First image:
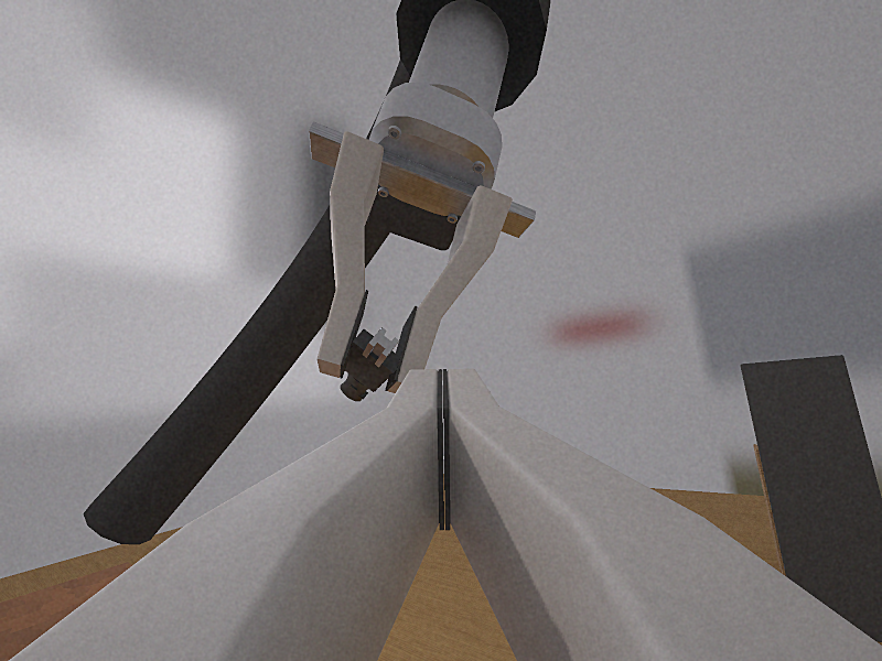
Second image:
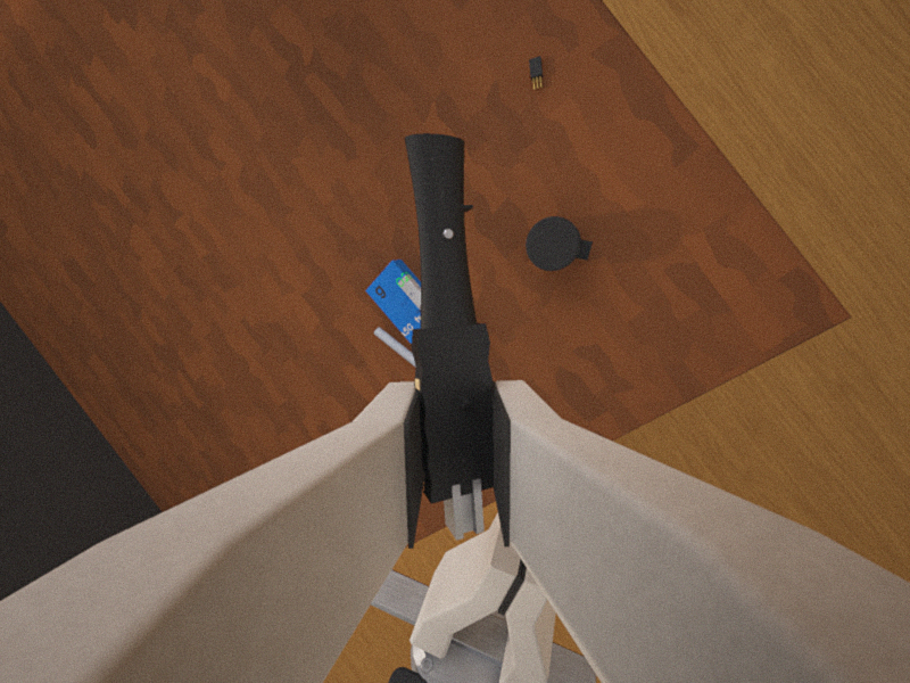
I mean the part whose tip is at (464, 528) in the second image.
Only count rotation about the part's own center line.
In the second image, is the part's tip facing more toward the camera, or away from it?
away

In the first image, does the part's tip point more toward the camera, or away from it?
toward

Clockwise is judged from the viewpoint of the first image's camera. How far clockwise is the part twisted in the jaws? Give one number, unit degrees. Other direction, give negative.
+21.3

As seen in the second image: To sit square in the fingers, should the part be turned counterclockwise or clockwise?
clockwise
